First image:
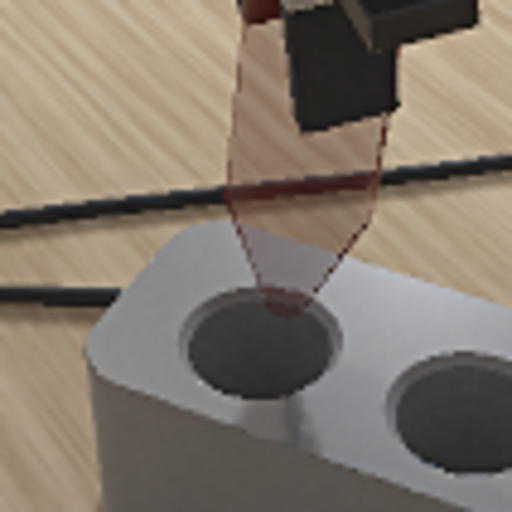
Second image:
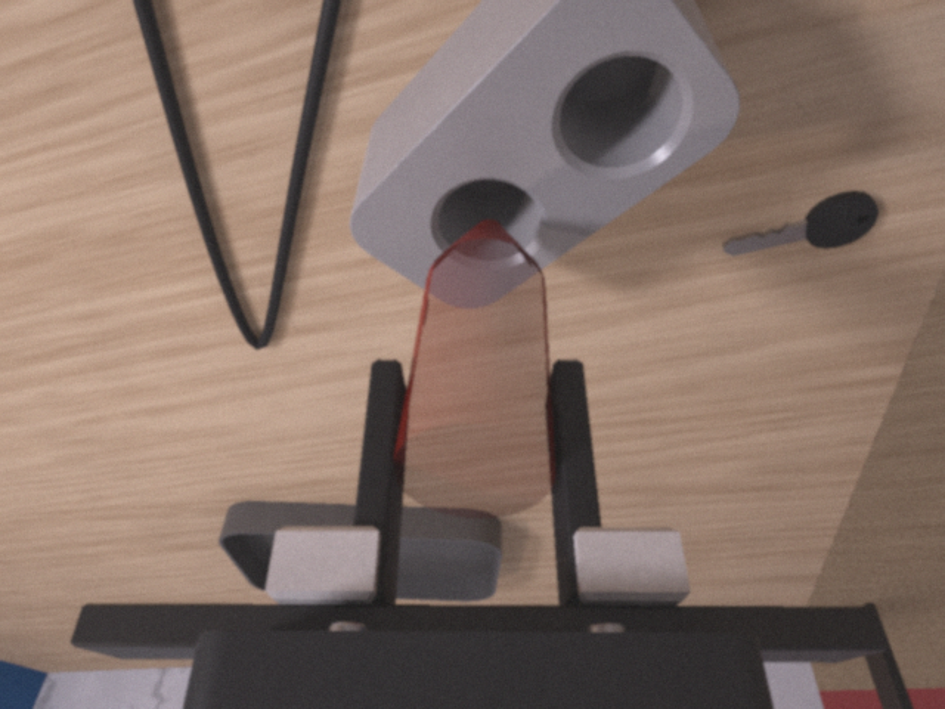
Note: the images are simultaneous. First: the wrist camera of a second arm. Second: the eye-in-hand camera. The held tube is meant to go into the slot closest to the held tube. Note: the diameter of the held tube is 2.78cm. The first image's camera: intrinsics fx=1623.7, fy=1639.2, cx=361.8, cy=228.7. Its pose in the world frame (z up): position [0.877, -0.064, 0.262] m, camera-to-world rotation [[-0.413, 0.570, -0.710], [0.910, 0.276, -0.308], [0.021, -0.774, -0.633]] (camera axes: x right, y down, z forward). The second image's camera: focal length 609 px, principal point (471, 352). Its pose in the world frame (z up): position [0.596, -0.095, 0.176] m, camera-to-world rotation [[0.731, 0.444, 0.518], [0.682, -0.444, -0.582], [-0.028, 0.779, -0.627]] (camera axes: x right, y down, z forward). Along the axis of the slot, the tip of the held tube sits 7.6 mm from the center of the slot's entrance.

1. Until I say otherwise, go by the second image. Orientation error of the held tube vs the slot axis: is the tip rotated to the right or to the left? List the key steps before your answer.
Tip at (489, 230)
50 mm back along its center line: (480, 365)
If it were straight, that would be at (487, 386)
The difference has a component of 6.7 px to the left
At about 4.84 px/mm, that's 6.7 / 4.84 = 1.4 mm
Its back end leans asin(1.4 / 50) = 2° that way, so its tip points to the right
So: Right
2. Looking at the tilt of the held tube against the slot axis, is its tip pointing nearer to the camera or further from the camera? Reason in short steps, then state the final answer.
If it were straight, the held tube would be seen about 40° from end-on
It's seen about 32° from end-on
Its back end leans 40 - 32 = 8° nearer to the camera, so its tip points further from the camera
So: Further
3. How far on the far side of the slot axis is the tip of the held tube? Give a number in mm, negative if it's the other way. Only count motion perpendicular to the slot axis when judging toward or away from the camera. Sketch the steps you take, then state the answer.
The second image: tip at (489, 230), slot at (488, 227)
The first image: tip at (285, 307), slot at (260, 341)
Let g be the gap along the axis, d the offset away from the second image's camera, and s the offset to the right in the second image
s ≈ 0.1 mm
In the second image it looks 0.9 mm out along the axis: 0.64 g + 0.77 d = 0.9
In the first image it looks 6.4 mm out along the axis: 0.73 g - 0.18 d - 0.66 s = 6.4
Solving: g = 7.6 mm, d = -5.1 mm
So: -5.1
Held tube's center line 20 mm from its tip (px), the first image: (296, 222)
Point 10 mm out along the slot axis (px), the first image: (259, 302)
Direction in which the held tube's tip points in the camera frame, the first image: [-0.13, 0.81, 0.57]
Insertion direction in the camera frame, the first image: [-0.02, 0.77, 0.63]
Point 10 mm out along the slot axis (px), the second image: (488, 251)
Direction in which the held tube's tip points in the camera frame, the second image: [0.06, -0.69, 0.72]
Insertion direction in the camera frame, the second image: [0.03, -0.78, 0.63]
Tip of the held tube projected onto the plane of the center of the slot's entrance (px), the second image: (489, 212)
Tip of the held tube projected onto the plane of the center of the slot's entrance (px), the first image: (285, 335)
